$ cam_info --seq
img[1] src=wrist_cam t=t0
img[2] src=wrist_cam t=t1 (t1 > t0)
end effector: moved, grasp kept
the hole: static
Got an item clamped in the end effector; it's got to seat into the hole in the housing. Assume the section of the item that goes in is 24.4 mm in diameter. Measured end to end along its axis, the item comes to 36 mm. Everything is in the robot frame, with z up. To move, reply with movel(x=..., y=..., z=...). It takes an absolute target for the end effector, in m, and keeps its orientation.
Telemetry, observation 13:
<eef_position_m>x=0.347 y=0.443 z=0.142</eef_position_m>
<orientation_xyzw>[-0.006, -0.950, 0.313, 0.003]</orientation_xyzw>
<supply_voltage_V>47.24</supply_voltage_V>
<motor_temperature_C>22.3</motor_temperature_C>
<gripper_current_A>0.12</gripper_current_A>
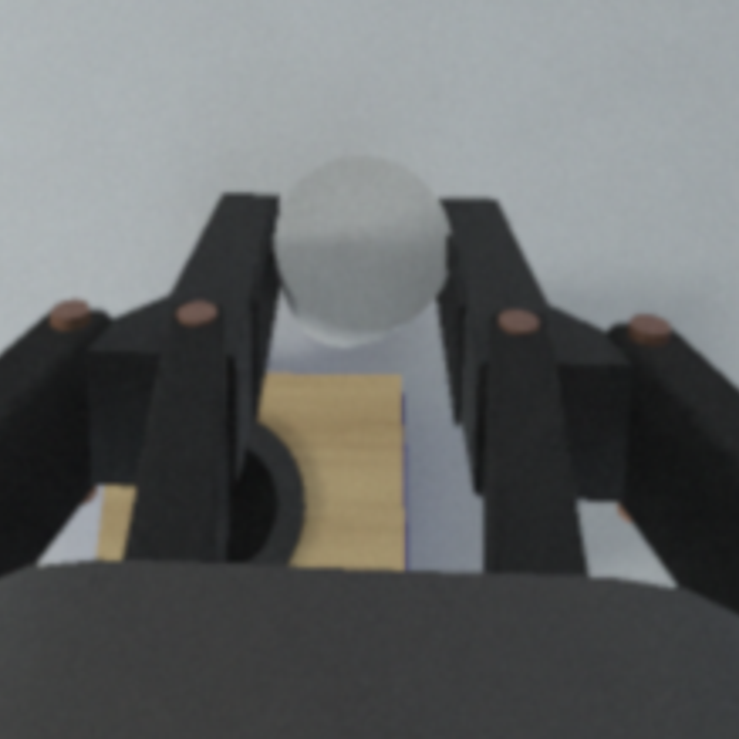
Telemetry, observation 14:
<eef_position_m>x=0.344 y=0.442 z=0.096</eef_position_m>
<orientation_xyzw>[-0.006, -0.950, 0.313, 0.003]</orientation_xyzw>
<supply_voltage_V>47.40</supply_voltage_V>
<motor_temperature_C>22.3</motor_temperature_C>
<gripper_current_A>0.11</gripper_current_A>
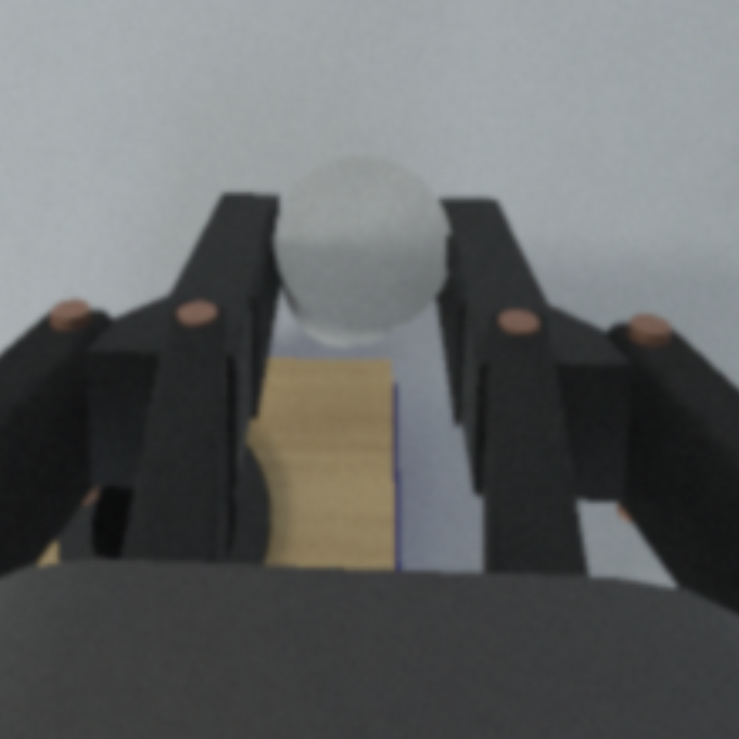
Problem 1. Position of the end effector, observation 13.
x=0.347 y=0.443 z=0.142

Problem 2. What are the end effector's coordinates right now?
x=0.344 y=0.442 z=0.096
